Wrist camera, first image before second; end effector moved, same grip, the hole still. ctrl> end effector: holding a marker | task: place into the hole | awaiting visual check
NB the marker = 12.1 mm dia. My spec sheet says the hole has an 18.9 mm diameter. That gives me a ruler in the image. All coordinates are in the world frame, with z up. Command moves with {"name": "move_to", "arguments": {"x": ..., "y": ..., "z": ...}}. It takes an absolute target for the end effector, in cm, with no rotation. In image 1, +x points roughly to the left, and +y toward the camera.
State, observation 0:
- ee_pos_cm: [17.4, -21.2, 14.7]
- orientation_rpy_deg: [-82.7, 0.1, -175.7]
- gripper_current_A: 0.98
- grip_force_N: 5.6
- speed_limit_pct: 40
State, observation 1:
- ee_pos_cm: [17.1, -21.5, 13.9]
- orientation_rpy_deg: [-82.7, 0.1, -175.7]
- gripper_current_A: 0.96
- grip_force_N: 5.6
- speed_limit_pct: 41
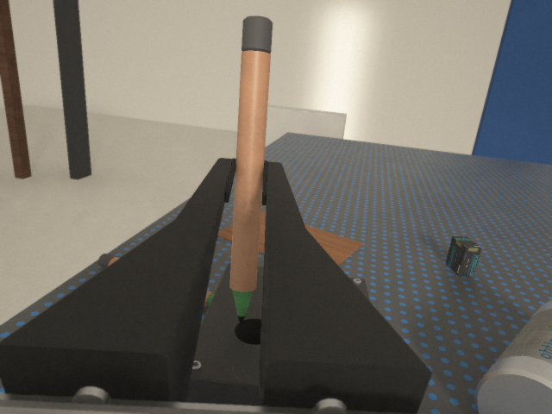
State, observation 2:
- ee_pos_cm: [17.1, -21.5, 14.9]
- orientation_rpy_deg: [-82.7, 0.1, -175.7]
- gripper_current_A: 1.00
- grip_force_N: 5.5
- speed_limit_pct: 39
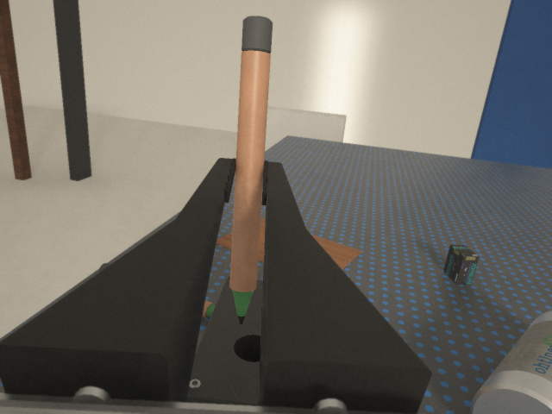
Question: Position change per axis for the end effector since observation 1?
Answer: [0.0, 0.0, 1.0]
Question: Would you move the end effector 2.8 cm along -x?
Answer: {"name": "move_to", "arguments": {"x": 14.3, "y": -21.5, "z": 14.9}}
